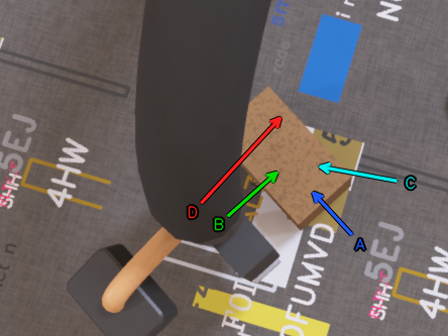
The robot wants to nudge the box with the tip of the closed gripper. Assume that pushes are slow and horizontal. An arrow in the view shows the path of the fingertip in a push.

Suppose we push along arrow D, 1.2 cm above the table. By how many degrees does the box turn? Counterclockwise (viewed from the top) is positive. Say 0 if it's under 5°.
-44
